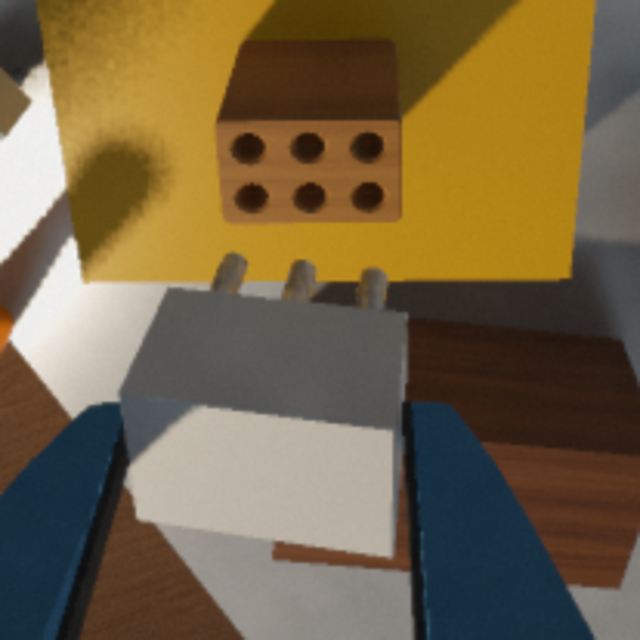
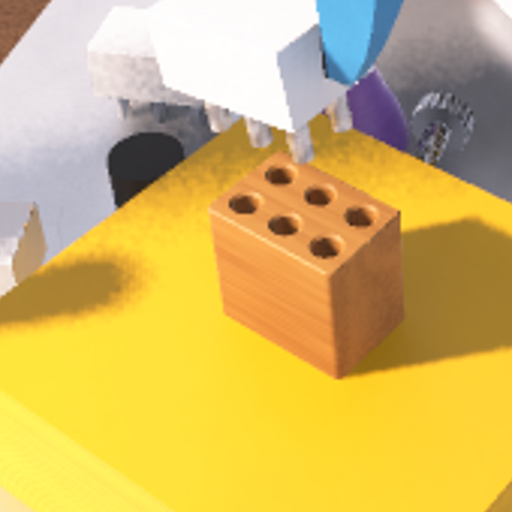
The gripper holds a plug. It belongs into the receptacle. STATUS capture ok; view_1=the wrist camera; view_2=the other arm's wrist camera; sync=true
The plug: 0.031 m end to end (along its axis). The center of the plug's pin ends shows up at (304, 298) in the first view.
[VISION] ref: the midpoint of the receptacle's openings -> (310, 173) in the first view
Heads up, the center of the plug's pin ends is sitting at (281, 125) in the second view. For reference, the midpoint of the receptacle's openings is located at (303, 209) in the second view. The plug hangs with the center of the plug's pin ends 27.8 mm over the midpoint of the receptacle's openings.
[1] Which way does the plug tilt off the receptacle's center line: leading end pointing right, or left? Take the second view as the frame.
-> Right
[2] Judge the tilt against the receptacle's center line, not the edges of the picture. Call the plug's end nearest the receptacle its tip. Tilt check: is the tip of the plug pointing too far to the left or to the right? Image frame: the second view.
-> right
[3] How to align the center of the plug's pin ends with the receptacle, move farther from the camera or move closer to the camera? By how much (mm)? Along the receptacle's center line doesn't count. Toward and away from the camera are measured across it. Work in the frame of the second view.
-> Farther, 3.9 mm
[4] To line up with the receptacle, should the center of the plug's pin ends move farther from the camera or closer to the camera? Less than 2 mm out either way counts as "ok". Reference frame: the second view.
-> Farther
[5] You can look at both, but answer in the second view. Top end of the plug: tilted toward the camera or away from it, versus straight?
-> Away
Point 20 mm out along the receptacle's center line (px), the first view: (302, 242)
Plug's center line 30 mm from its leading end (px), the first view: (259, 472)
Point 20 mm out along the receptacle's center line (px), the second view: (296, 140)
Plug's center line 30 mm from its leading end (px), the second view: (251, 5)
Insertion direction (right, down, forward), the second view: [0.01, 0.80, 0.60]
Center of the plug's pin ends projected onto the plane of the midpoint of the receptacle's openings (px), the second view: (291, 222)
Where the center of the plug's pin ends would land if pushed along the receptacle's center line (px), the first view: (314, 193)
